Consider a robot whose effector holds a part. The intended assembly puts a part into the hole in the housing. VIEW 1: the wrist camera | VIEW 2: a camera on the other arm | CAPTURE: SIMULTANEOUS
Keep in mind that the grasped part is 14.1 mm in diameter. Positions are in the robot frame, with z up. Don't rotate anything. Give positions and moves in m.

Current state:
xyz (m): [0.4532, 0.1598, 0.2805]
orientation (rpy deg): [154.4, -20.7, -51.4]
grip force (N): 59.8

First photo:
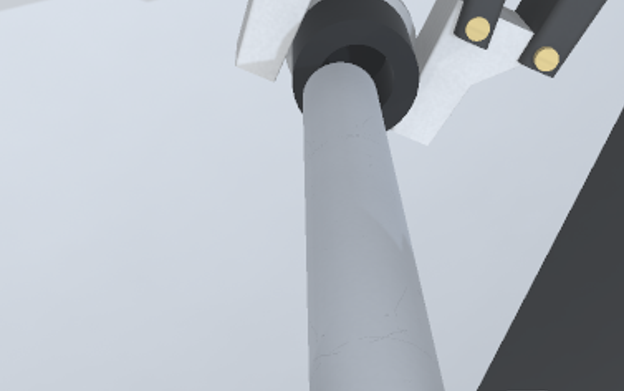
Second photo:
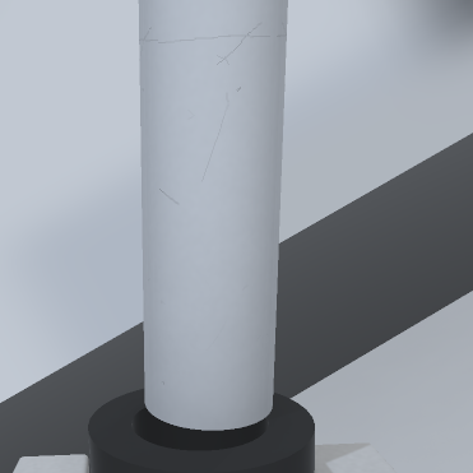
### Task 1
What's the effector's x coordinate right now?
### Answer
0.4532 m
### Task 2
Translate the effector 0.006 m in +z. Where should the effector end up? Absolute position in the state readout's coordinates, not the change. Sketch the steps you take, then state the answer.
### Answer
Now at [0.4532, 0.1598, 0.2805]
Move by [0.0000, 0.0000, 0.0060]
x: 0.4532 + 0.0000 = 0.4532
y: 0.1598 + 0.0000 = 0.1598
z: 0.2805 + 0.0060 = 0.2865
Final answer: [0.4532, 0.1598, 0.2865]
